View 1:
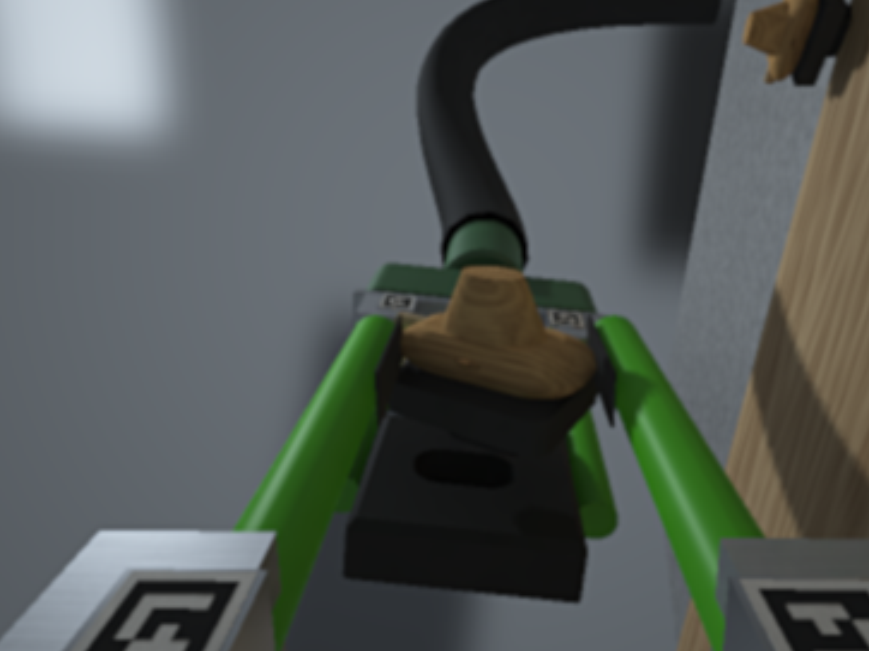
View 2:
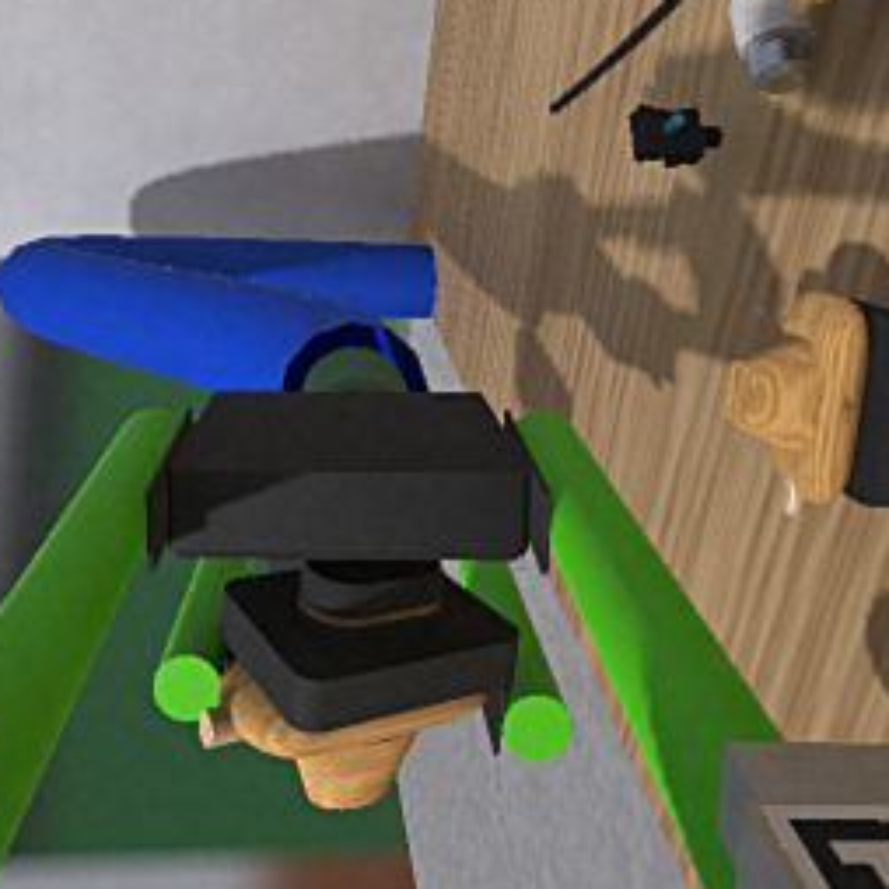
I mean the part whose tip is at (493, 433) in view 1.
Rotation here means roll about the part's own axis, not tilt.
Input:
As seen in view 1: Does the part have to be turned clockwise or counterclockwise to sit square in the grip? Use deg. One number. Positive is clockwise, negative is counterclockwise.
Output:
-30
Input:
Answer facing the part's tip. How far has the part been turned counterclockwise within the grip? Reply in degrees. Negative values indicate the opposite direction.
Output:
30
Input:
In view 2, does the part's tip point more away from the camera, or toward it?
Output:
toward
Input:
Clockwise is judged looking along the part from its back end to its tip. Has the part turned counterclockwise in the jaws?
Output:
no
